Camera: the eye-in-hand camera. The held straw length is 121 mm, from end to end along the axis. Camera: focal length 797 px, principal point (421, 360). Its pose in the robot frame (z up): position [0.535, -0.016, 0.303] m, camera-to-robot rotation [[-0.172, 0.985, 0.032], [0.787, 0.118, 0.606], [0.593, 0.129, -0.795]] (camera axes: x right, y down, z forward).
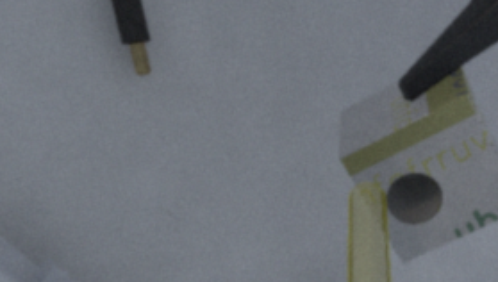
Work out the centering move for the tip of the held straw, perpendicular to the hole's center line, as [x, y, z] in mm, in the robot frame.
[3.0, 14.2, 4.3]
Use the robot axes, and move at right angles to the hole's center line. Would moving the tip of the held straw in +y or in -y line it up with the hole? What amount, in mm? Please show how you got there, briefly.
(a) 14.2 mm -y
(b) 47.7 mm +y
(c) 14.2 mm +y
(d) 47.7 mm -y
Move right ≈ 12.8 mm, along [-0.25, 0.79, 0.56]
Move away from the camera ≈ 8.1 mm, along [0.78, 0.51, -0.37]
y: 12.8 × 0.79 + 8.1 × 0.51 = 14.2 mm
So: c
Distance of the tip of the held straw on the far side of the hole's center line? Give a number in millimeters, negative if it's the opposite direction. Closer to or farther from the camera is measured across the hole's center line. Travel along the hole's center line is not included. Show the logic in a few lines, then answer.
Tip at (367, 199), hole at (414, 199)
Gap along the axis ≈ 13.4 mm
Pushed straight in, it lands at (366, 176)
Its miss has a component of 26.4 px towards the camera
Scale that way ≈ 3.28 px/mm
Offset = 26.4 / 3.28 = 8.0 mm
So: -8.0
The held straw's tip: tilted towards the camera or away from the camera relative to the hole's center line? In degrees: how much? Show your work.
Tip at (367, 199)
30 mm back along its center line: (368, 260)
If it were straight, that would be at (369, 258)
The difference has a component of 1.8 px away from the camera
At about 3.69 px/mm, that's 1.8 / 3.69 = 0.5 mm
Its back end leans asin(0.5 / 30) = 1° that way, so its tip points towards the camera
So: 1° towards
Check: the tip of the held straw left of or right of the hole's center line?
left
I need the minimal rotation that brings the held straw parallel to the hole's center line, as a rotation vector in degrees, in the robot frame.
[0, -1, 0]
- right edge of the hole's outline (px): (443, 196)
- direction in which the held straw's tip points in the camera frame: [-0.06, -0.64, 0.77]
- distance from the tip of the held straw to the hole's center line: 15.1 mm
